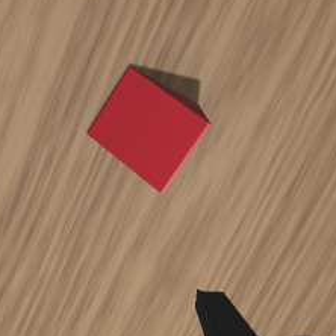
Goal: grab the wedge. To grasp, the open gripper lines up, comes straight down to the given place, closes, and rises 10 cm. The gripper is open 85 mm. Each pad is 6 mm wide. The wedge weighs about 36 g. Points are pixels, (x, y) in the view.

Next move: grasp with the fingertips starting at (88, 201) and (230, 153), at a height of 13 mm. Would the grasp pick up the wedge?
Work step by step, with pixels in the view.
Way in: clear.
The fingers overlap it by 20 mm from their tips.
They only catch its edge, so the first finger pushes it aside.
Answer: No.
